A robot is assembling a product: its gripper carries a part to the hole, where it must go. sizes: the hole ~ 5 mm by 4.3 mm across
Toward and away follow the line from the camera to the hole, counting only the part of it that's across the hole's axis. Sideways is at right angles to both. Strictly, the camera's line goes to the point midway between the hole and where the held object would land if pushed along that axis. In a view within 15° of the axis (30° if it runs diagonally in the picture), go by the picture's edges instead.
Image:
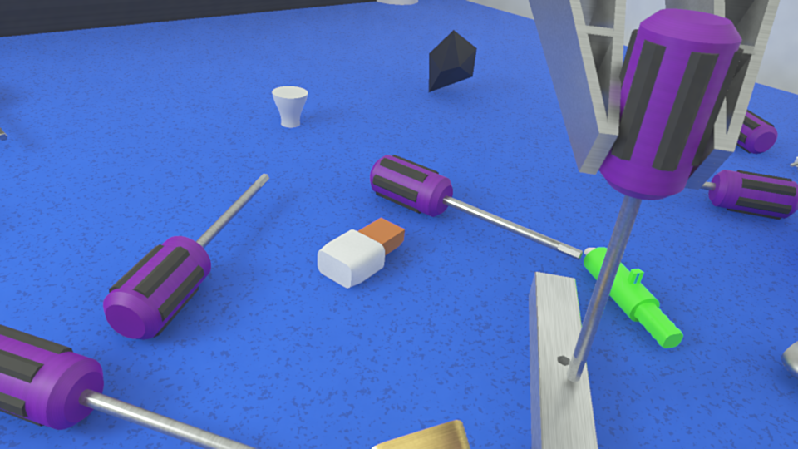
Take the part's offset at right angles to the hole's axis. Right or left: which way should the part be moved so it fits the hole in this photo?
left
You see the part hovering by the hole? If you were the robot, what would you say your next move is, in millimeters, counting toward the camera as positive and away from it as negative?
-7.7 mm
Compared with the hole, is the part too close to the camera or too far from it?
Too close
